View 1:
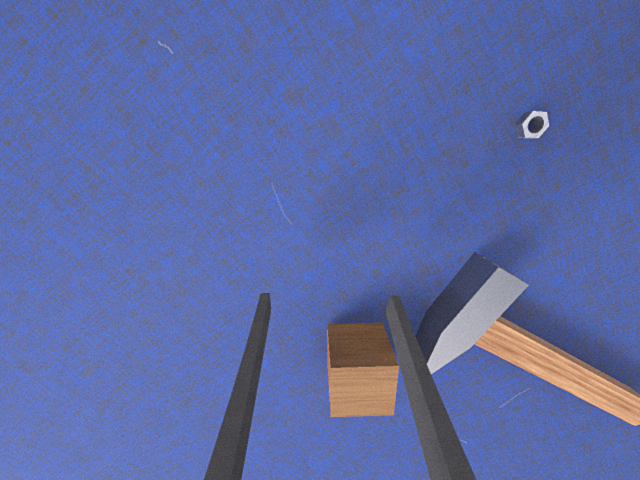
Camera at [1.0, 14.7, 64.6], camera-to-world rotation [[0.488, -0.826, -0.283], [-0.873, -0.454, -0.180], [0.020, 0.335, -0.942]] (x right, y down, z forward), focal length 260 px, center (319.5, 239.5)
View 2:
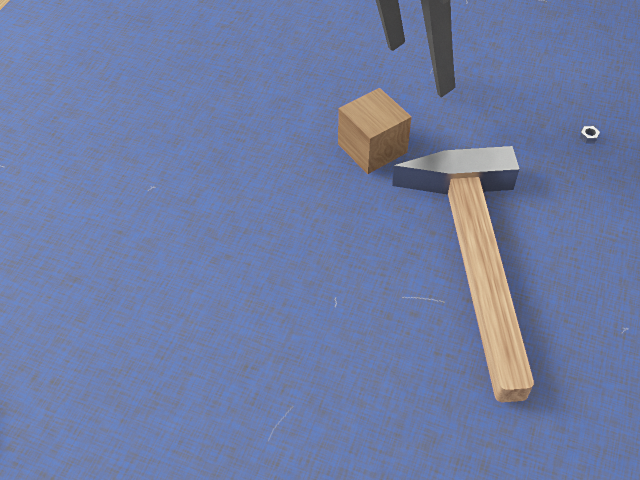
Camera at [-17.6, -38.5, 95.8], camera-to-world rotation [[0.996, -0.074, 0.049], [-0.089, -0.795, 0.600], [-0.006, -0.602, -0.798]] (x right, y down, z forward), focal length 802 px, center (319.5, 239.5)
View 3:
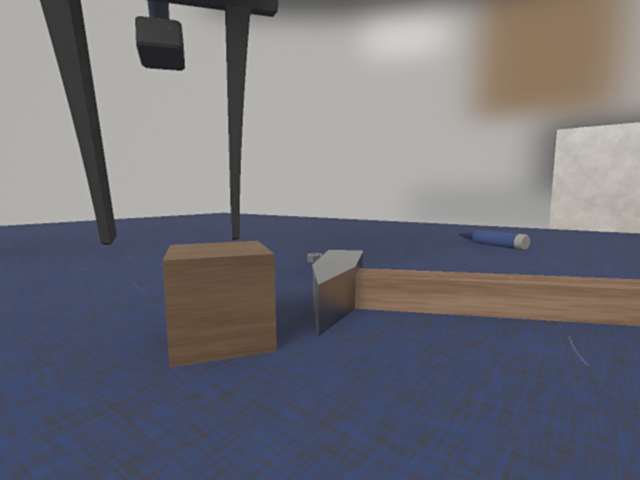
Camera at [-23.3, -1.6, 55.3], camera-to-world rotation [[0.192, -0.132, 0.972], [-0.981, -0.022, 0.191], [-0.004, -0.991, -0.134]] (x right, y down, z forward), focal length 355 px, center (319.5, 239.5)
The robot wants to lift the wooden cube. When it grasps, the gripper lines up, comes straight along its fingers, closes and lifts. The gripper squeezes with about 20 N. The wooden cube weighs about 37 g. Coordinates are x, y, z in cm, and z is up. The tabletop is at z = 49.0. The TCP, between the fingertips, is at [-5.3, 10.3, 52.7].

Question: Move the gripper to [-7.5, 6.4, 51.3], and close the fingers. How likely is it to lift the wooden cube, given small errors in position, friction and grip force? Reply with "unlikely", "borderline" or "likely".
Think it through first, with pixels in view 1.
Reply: Open fingertips: [314, 340] and [412, 341]
Their height above the table: 2.3 cm
Way in: clear.
The fingers overlap it by 1.9 cm from their tips.
Width at the pads: 3.9 cm
Once gripped, the pads press on it head-on.
Weight: about 37 g
Center of mass: [358, 366]
The pads can hold that.
Answer: likely

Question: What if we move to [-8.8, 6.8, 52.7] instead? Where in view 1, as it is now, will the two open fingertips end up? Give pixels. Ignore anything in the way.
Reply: [298, 370] and [403, 371]

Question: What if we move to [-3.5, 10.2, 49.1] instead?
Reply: [292, 247] and [389, 249]

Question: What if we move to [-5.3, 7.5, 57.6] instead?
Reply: [318, 404] and [483, 405]

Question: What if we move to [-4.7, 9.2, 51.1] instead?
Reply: [296, 284] and [401, 286]
